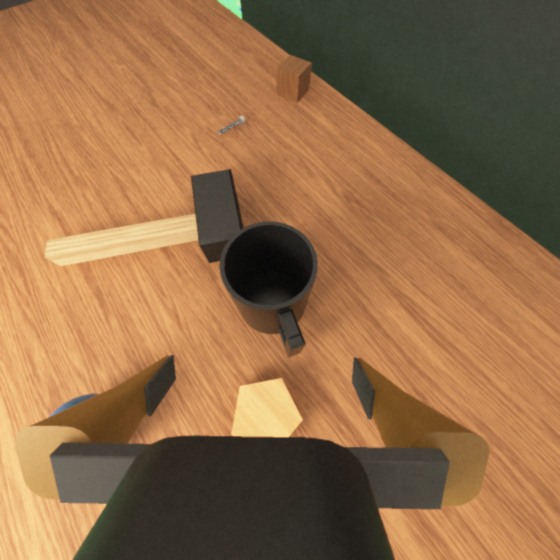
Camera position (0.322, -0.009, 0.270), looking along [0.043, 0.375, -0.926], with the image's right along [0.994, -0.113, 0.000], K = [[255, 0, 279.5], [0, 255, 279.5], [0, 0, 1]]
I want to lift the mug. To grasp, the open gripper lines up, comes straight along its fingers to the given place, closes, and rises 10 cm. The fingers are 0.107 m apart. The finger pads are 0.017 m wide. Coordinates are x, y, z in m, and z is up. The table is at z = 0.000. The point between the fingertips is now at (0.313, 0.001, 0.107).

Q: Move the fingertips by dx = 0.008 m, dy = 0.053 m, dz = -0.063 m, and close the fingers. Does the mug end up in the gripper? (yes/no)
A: yes

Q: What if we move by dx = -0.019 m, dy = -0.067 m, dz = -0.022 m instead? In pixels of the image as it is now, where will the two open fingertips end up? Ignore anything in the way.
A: (153, 492) and (336, 495)

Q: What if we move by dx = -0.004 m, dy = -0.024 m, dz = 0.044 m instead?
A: (123, 423) and (384, 427)

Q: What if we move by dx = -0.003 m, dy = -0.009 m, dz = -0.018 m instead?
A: (179, 383) and (343, 385)

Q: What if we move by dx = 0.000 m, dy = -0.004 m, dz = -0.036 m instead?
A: (193, 376) and (340, 378)

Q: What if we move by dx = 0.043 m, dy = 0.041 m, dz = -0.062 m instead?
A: (251, 317) and (371, 319)

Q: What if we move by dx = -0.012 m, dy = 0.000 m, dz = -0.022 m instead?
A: (170, 371) and (327, 373)

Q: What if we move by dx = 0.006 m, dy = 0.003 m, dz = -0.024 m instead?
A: (196, 364) and (350, 366)
